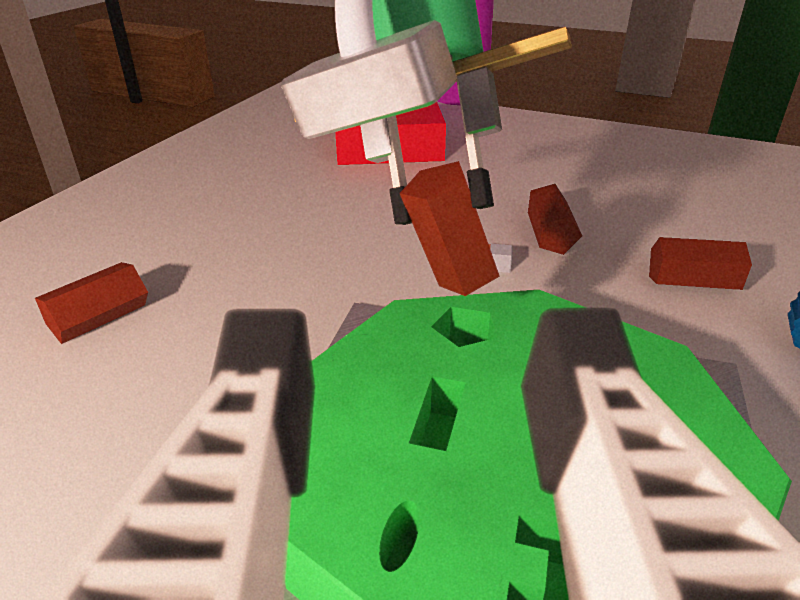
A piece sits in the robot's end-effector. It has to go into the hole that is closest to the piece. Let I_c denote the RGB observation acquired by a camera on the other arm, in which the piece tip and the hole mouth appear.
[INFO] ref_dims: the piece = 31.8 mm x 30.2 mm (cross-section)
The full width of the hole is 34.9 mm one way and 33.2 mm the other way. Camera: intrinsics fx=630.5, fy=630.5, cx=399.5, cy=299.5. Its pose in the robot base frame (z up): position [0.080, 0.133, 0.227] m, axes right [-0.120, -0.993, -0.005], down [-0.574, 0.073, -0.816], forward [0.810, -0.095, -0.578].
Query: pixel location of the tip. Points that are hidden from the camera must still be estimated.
(470, 275)

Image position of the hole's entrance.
(465, 325)

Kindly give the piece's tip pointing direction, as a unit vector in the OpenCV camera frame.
[0.36, 0.75, 0.55]

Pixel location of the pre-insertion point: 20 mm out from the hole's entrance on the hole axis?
(467, 294)

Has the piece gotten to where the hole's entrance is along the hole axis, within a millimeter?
no

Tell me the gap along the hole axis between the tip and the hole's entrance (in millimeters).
31.1

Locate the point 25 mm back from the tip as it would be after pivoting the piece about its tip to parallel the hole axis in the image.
(473, 231)

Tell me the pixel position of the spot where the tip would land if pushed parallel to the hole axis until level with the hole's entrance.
(466, 324)

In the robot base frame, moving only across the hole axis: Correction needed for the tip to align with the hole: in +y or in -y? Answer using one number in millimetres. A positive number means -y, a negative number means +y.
-0.9

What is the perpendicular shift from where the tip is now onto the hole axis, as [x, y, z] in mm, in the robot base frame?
[-1.1, 0.9, 0.0]

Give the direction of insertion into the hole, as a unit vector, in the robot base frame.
[0.00, 0.00, -1.00]

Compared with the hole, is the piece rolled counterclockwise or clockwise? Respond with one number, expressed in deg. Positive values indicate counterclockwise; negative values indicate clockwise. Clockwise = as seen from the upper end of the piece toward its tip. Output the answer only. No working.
2

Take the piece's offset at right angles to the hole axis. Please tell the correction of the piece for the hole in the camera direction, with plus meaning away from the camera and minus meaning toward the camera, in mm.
-1.3 mm

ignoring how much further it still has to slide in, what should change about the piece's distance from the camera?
make it closer

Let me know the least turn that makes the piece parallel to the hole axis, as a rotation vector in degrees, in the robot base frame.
[21, -2, 0]

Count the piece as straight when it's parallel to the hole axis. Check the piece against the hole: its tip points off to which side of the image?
Right

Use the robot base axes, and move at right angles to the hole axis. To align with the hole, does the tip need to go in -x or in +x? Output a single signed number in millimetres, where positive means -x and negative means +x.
1.1
